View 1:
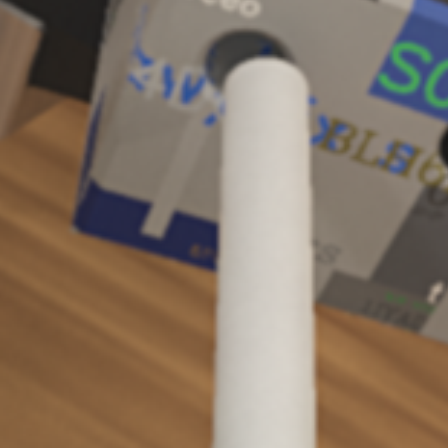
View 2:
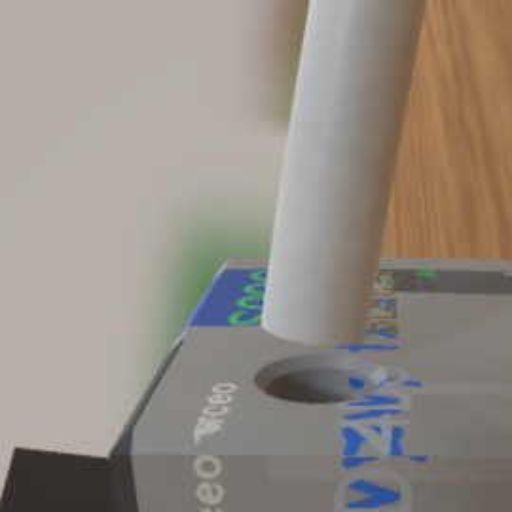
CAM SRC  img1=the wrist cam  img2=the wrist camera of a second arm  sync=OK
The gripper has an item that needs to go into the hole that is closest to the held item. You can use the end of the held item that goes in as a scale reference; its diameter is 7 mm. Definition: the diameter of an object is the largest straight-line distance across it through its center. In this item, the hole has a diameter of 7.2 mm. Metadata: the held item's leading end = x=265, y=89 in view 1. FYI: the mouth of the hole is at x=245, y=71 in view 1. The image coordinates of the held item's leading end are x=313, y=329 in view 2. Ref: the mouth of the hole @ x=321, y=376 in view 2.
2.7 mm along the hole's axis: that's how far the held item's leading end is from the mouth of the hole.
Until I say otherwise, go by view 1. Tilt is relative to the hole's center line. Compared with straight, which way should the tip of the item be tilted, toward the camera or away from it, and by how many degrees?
Away from the camera, 10°

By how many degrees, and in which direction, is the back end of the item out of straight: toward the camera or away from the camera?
10°, away from the camera

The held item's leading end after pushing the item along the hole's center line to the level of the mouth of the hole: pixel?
x=265, y=72

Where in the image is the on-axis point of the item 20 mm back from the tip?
x=265, y=270

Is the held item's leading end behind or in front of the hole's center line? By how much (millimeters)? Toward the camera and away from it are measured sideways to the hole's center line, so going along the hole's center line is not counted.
0.1 mm behind

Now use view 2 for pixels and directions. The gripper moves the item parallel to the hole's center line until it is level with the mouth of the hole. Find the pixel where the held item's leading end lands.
x=314, y=367

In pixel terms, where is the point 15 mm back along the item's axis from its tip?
x=350, y=102

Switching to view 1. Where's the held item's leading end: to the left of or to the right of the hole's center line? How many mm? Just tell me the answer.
1.7 mm right

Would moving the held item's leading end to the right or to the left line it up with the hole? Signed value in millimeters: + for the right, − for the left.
-1.7

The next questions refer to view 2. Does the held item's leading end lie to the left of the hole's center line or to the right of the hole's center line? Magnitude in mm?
0.4 mm left
